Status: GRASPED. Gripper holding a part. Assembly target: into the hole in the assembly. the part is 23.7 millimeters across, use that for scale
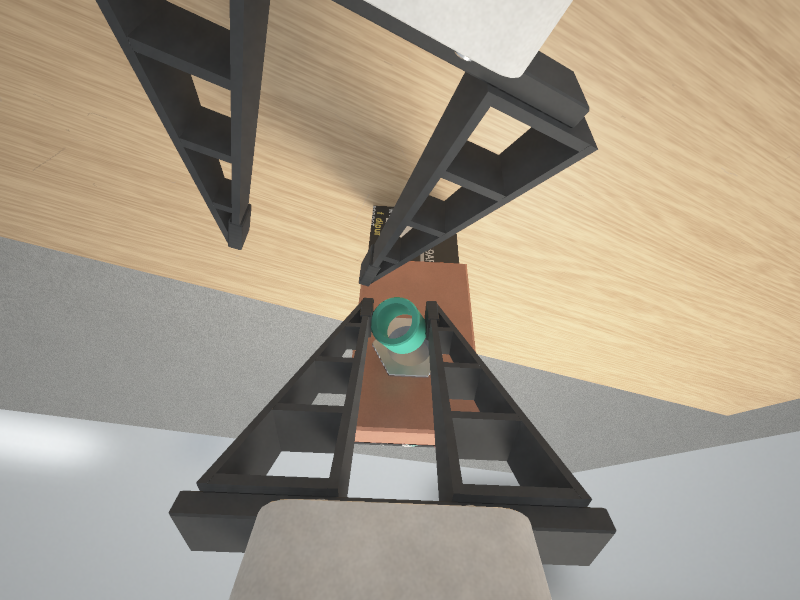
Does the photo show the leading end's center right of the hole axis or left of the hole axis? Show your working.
Leading end at (403, 330), hole at (409, 345)
Gap along the axis ≈ 20.0 mm
Pushed straight in, it lands at (401, 348)
Its miss has a component of 6.8 px left
Scale that way ≈ 1.82 px/mm
Offset = 6.8 / 1.82 = 3.7 mm
Answer: Left
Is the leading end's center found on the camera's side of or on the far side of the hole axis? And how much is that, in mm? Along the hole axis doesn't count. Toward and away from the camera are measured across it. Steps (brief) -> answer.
Leading end at (403, 330), hole at (409, 345)
Gap along the axis ≈ 20.0 mm
Pushed straight in, it lands at (401, 348)
Its miss has a component of 4.7 px towards the camera
Scale that way ≈ 1.62 px/mm
Offset = 4.7 / 1.62 = 2.9 mm
Answer: Camera's side, 2.9 mm
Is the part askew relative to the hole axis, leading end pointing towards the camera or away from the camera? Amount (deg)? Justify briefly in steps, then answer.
Leading end at (403, 330)
10 mm back along its center line: (398, 324)
If it were straight, that would be at (404, 320)
The difference has a component of 4.7 px towards the camera
At about 1.79 px/mm, that's 4.7 / 1.79 = 2.6 mm
Its tail end leans asin(2.6 / 10) = 15° that way, so its leading end points away from the camera
Answer: Away, 15°
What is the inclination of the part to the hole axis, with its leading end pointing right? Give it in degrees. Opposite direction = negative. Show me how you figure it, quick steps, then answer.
Leading end at (403, 330)
10 mm back along its center line: (398, 324)
If it were straight, that would be at (404, 320)
The difference has a component of 5.9 px left
At about 2.1 px/mm, that's 5.9 / 2.1 = 2.8 mm
Its tail end leans asin(2.8 / 10) = 16° that way, so its leading end points right
Answer: 16
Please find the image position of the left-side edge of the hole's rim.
(386, 342)
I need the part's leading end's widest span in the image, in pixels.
47 px
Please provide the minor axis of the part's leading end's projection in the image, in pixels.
43 px
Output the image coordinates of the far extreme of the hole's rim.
(411, 326)
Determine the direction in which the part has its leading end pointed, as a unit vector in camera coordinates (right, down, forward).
[0.27, 0.35, 0.90]
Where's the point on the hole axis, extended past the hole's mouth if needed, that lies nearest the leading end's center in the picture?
(411, 326)
